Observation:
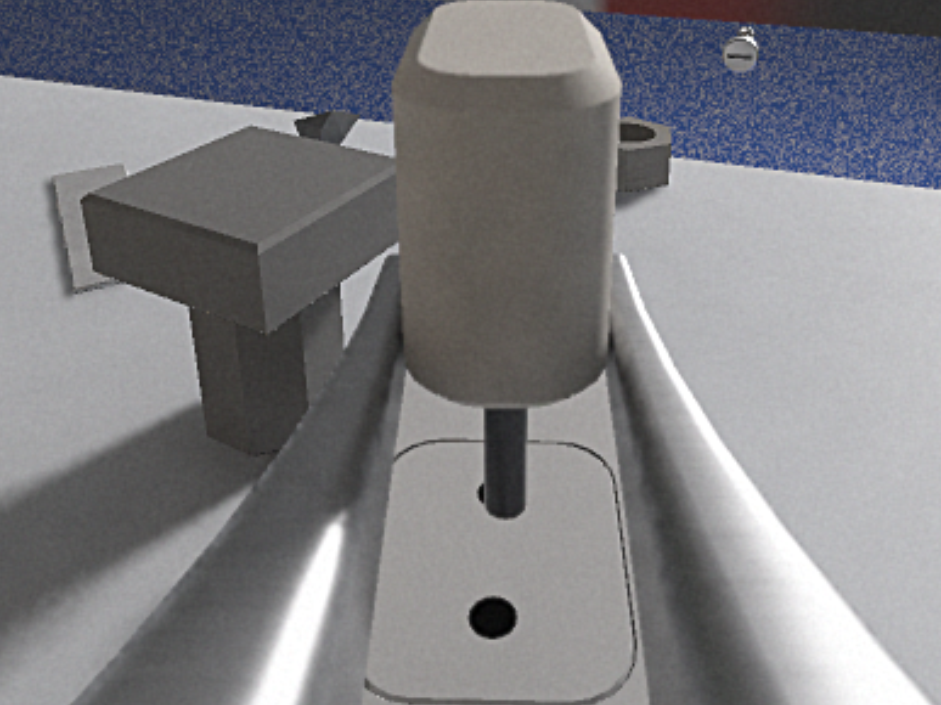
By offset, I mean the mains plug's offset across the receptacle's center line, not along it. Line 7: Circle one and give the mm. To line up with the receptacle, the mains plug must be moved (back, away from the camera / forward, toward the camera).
Back, away from the camera, 1 mm

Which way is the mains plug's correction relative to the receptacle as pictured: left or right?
Left
